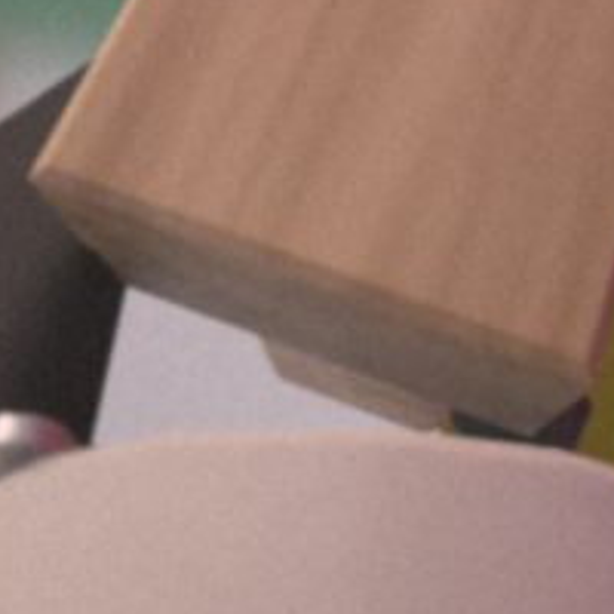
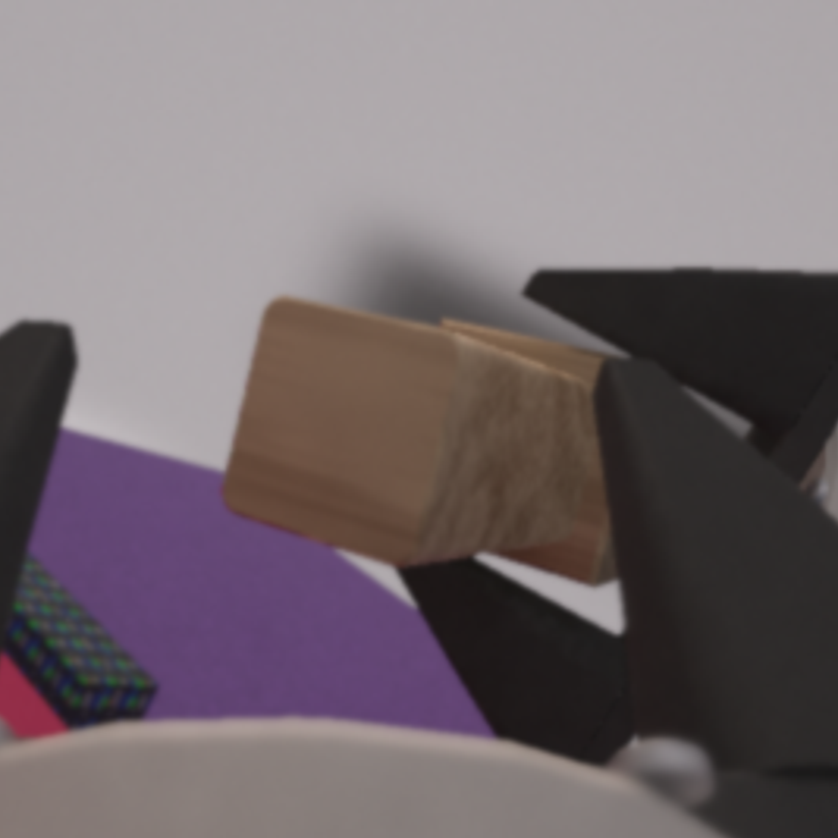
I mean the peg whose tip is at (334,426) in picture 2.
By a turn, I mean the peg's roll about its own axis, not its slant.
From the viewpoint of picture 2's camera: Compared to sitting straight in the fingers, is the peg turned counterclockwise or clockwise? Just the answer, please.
counterclockwise
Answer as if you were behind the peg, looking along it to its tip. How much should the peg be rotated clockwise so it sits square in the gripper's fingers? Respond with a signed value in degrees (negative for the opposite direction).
-17
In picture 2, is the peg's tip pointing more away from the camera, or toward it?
toward
